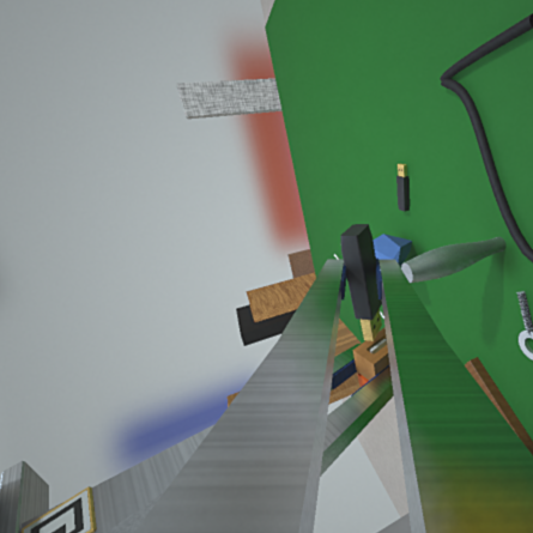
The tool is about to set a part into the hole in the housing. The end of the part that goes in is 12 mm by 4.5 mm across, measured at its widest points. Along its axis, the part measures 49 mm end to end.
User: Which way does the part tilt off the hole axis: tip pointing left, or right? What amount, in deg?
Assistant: Right, 2 degrees

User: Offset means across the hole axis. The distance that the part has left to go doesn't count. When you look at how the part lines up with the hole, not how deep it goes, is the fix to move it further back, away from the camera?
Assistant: No

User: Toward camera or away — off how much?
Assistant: 3.8 mm away from the camera.

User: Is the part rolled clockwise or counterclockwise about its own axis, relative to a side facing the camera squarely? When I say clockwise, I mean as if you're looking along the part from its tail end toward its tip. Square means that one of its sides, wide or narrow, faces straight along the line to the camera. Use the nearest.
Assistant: Clockwise

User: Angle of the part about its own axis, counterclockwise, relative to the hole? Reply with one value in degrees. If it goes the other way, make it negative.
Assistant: 26

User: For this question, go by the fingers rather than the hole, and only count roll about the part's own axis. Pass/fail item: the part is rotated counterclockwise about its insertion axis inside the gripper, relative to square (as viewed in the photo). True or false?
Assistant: False

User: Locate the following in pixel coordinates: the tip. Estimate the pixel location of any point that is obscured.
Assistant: (373, 332)

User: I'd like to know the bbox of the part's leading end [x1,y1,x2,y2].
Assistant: [364, 324, 382, 341]

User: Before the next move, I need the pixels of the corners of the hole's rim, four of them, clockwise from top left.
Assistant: (365, 349), (385, 334), (393, 339), (373, 354)

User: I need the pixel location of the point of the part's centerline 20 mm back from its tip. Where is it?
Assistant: (366, 295)

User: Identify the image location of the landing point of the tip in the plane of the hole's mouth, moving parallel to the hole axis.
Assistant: (374, 339)

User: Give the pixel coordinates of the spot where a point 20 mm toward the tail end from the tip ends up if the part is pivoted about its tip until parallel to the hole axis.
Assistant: (368, 295)
